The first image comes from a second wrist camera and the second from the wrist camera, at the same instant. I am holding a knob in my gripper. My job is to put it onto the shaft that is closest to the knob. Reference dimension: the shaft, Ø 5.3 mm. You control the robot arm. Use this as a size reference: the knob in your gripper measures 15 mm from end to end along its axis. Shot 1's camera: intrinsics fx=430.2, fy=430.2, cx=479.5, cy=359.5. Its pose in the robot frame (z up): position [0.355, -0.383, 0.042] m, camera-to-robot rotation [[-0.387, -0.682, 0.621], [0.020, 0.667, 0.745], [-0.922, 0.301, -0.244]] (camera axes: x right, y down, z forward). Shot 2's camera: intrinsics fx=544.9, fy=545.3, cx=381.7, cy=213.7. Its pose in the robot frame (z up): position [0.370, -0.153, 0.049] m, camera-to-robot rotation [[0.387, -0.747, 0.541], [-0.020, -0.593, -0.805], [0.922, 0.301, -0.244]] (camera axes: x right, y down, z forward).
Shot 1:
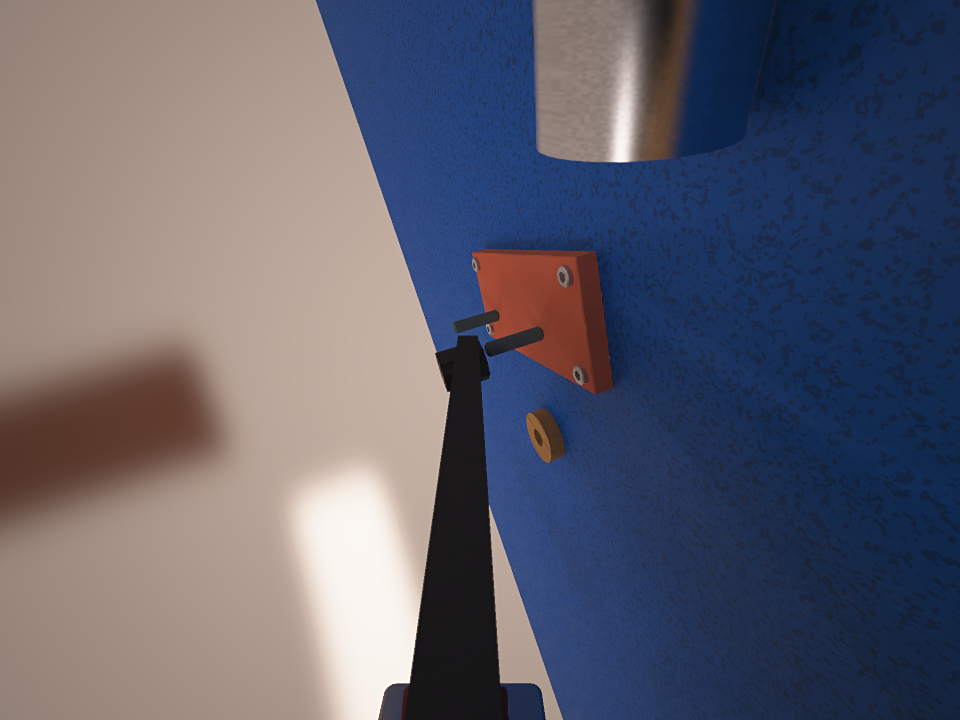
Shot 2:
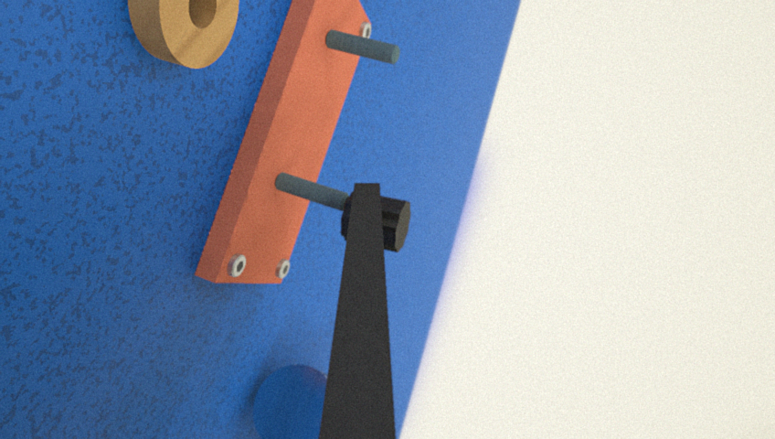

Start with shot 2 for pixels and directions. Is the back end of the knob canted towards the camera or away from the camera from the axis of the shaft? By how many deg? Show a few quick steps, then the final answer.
If it were straight, the knob would be seen about 73° from end-on
It's seen about 71° from end-on
Its back end leans 73 - 71 = 2° towards the camera, so its leading end points away from the camera
So: 2° towards
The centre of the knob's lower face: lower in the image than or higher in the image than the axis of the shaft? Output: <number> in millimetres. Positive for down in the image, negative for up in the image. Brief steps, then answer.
Leading end at [349, 215], shaft at [346, 202]
Gap along the axis ≈ 2.6 mm
Pushed straight on, it lands at [341, 212]
Its miss has a component of 10.9 px down in the image
Scale that way ≈ 3.62 px/mm
Offset = 10.9 / 3.62 = 3.0 mm
So: 3.0
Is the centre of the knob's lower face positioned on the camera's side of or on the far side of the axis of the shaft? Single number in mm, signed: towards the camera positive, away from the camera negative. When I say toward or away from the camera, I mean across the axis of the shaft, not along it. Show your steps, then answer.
Shot 2: leading end at [349, 215], shaft at [346, 202]
Shot 1: leading end at [483, 358], shaft at [486, 350]
Let g be the gap along the axis, d the offset away from shot 2's camera, and s the offset downward in shot 2
s ≈ 3.0 mm
In shot 2 it looks 1.9 mm out along the axis: 0.95 g + 0.31 d = 1.9
In shot 1 it looks 2.5 mm across the axis (down is positive): -0.96 d + 0.28 s = 2.5
Solving: g = 2.6 mm, d = -1.7 mm
So: 1.7
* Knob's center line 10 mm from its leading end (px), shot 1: [456, 367]
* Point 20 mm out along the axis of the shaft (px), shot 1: [432, 367]
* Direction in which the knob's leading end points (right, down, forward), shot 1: [0.94, -0.30, 0.14]
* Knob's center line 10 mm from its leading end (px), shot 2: [384, 222]
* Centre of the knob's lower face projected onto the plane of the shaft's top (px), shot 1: [490, 356]
